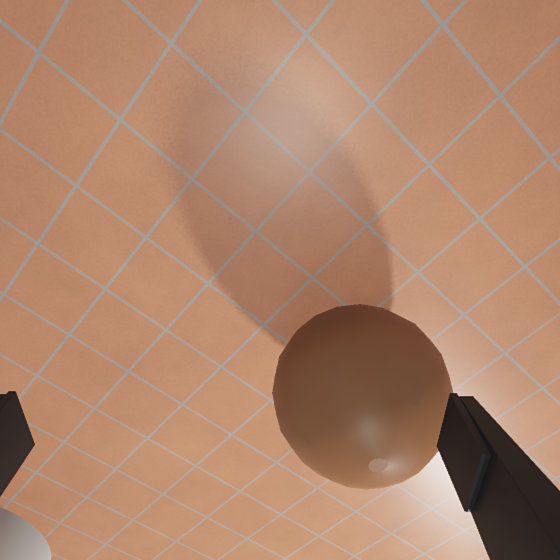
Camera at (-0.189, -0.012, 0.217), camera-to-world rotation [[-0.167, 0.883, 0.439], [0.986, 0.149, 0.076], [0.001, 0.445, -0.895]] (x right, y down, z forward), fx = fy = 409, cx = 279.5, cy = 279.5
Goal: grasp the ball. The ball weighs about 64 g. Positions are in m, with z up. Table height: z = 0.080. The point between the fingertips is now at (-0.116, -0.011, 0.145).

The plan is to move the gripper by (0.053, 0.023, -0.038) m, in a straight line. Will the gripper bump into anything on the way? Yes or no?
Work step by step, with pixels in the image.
Path of the gripper's tip: (235, 418) to (287, 453)
Height above the table: 0.065 m to 0.027 m
After 0.021 m, a finger hits the ball at (428, 452).
Answer: Yes
